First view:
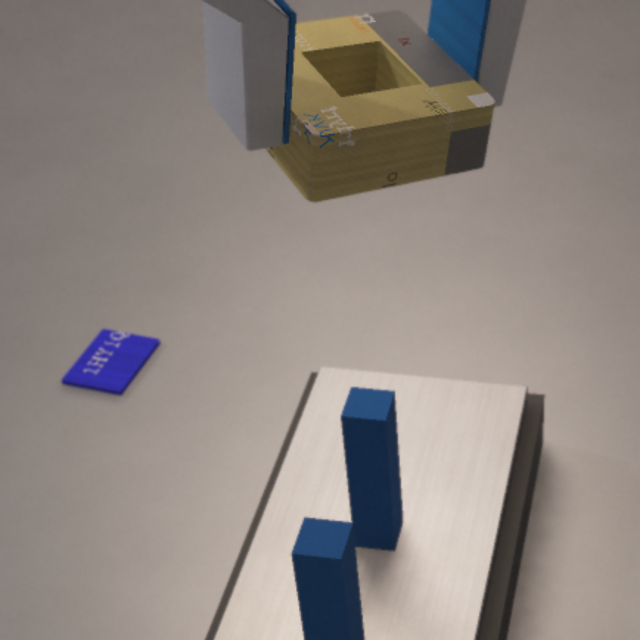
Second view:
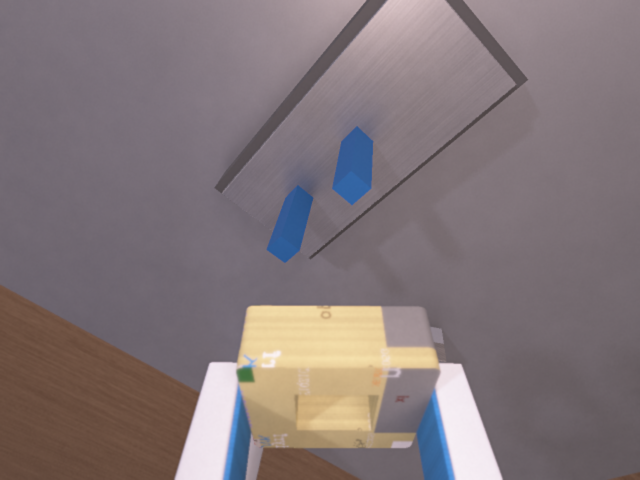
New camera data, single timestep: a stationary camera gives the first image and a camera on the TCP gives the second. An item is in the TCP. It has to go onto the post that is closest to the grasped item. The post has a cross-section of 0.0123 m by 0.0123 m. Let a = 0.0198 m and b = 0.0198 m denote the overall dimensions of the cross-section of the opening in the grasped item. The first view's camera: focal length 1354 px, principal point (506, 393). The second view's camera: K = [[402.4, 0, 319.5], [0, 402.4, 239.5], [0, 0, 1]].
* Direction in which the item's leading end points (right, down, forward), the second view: [0.00, -0.68, 0.74]
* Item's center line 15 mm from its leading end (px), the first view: (360, 74)
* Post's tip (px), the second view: (351, 188)

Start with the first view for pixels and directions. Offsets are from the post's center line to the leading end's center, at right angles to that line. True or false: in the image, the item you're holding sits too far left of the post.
False

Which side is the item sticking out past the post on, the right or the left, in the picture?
right
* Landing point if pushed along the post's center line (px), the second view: (351, 197)
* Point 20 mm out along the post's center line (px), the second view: (348, 213)
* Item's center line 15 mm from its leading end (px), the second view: (335, 407)
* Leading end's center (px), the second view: (333, 354)
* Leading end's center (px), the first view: (355, 133)
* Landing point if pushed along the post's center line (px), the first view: (377, 412)
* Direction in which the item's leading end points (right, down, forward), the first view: [-0.16, 0.74, 0.66]
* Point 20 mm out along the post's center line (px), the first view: (363, 345)
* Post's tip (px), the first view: (368, 403)

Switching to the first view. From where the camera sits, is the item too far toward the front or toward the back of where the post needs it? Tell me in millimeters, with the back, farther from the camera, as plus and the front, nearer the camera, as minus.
-4.1 mm

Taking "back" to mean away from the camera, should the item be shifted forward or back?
back

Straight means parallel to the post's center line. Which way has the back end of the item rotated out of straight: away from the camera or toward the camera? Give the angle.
Toward the camera, 2°

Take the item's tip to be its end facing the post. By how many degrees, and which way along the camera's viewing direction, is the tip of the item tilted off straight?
2° away from the camera
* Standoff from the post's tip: 85.2 mm
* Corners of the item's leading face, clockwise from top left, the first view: (224, 98), (394, 71), (487, 168), (309, 204)

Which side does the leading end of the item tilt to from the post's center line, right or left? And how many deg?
Left, 9 degrees
